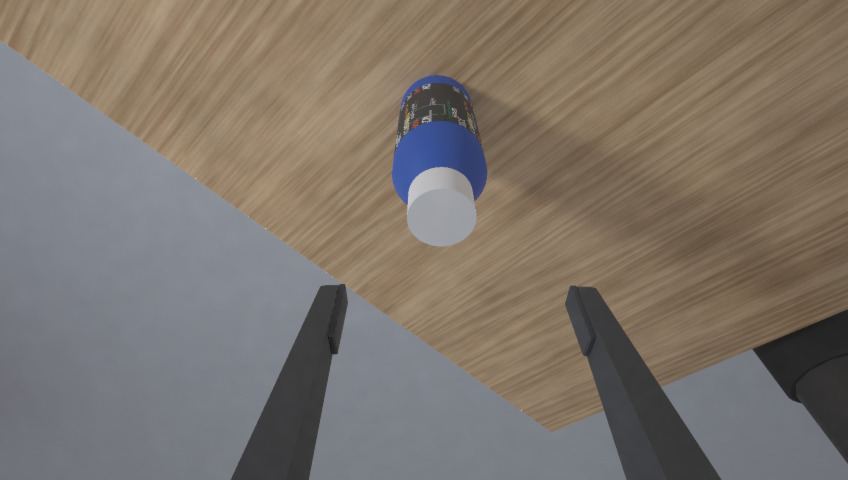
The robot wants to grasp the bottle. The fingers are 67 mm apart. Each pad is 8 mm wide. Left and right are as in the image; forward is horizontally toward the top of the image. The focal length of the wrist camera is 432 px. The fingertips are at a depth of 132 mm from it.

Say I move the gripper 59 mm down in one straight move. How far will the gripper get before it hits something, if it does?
All the way

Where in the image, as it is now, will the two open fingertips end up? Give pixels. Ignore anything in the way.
(367, 192) and (529, 193)

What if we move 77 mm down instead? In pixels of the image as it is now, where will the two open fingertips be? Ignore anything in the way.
(372, 172) and (522, 172)

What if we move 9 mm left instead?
(318, 292) and (537, 294)

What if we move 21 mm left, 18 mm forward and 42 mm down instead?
(299, 174) and (486, 176)

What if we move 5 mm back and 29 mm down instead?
(359, 246) and (543, 247)

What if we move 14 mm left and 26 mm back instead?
(313, 348) and (509, 349)

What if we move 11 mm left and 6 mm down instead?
(314, 279) and (526, 280)

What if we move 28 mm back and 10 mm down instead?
(359, 329) and (543, 330)

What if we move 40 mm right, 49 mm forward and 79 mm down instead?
(469, 56) and (644, 57)
